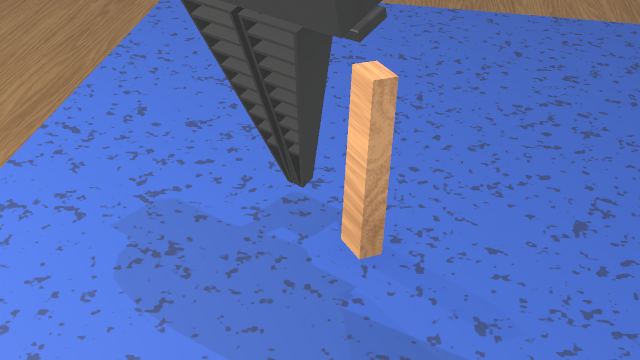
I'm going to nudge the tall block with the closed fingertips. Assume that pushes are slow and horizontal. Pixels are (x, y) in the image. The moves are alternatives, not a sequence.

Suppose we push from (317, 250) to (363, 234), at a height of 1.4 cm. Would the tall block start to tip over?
No.

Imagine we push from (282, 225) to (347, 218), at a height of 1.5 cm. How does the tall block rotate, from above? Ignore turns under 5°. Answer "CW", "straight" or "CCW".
CW

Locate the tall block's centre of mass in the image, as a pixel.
(367, 163)
